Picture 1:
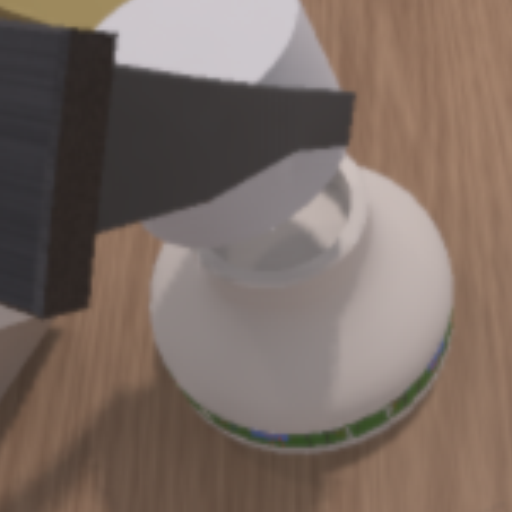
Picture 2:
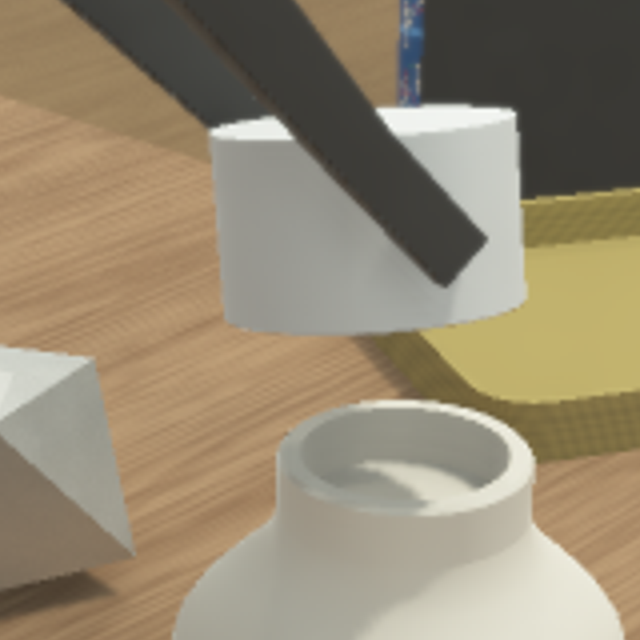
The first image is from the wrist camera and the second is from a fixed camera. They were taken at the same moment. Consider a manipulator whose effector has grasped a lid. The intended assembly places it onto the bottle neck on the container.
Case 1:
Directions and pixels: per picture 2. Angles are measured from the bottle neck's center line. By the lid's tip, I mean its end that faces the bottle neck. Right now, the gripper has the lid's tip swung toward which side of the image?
Right

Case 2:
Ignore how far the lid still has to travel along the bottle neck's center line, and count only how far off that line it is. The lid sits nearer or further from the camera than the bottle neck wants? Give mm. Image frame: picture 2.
Nearer, 2.4 mm.

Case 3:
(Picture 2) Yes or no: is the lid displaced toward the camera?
Yes

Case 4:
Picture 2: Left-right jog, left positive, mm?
-5.4 mm

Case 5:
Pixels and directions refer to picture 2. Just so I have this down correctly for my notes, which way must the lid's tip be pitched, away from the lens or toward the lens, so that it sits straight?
Away

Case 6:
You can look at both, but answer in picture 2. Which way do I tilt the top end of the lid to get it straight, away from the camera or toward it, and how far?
Toward the camera, 13.2 degrees
